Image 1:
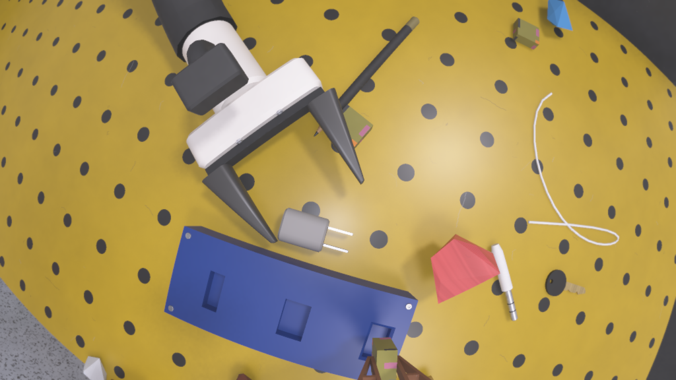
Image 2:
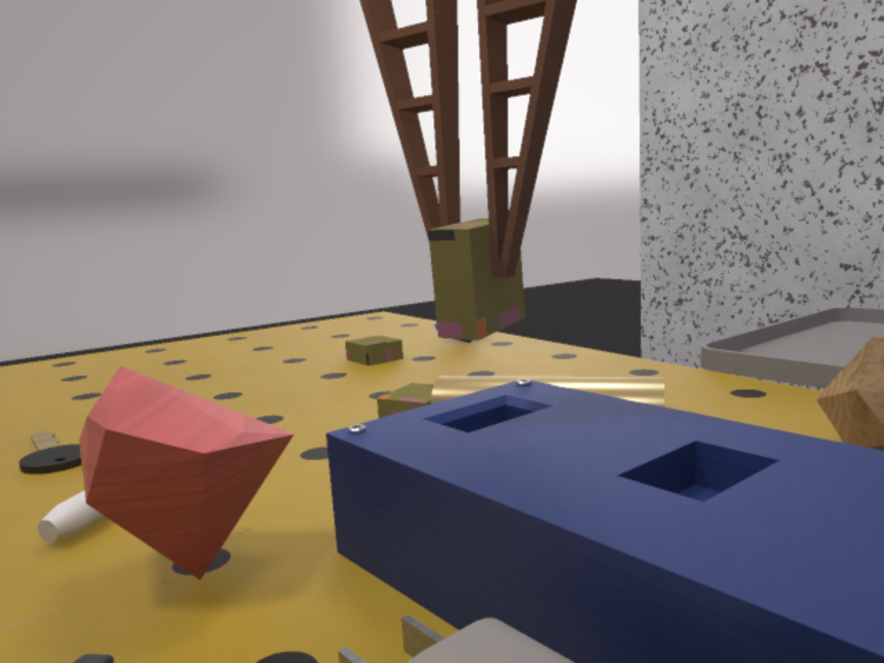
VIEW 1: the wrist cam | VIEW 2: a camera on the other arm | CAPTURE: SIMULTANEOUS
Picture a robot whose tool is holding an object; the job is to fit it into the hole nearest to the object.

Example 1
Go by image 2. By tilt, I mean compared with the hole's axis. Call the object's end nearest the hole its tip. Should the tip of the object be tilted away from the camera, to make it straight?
No
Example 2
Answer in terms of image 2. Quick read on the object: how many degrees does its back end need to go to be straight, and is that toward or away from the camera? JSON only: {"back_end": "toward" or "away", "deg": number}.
{"back_end": "away", "deg": 3.9}
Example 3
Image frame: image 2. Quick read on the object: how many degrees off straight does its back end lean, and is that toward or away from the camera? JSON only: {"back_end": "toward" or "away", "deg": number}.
{"back_end": "toward", "deg": 3.9}
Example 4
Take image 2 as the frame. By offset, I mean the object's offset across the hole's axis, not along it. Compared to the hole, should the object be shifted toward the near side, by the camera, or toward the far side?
Toward the far side, 1.2 mm.
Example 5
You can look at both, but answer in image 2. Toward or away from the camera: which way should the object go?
Away from the camera
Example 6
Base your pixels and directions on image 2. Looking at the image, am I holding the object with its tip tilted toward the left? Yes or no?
No
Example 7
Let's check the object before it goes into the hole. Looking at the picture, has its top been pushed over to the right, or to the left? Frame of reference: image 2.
Left
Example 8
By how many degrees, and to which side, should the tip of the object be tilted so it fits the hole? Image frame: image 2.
1.6° to the left
